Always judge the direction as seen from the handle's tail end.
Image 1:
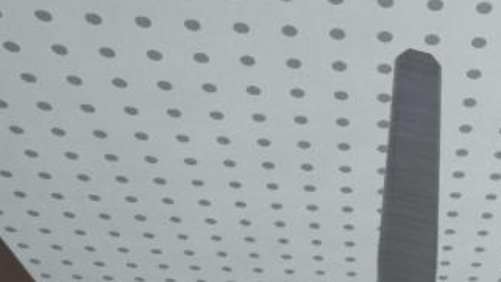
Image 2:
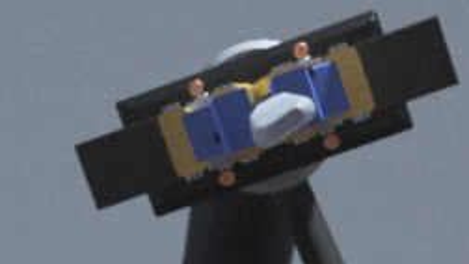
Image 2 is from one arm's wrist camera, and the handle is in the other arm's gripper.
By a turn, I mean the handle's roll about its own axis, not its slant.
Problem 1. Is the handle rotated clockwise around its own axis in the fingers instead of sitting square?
Yes
